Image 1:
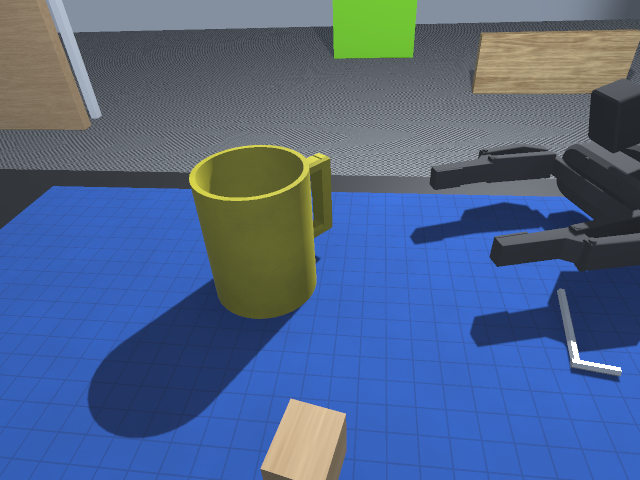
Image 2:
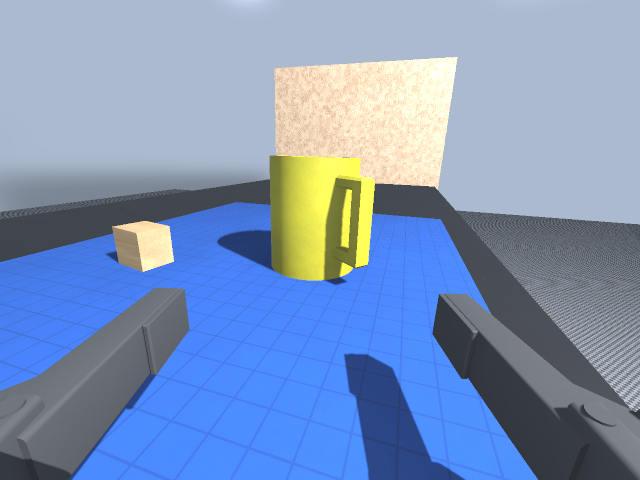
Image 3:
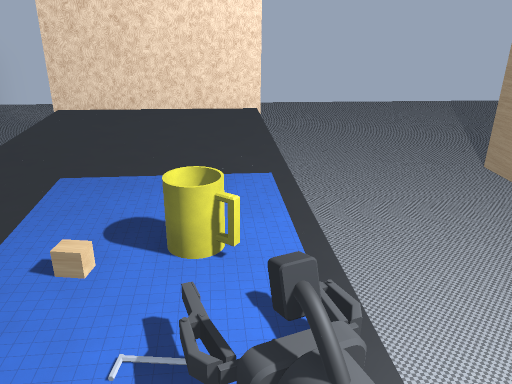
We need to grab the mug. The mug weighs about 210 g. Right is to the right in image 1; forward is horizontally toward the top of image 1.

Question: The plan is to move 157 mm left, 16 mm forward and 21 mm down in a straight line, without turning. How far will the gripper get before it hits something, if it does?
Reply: About 58 mm
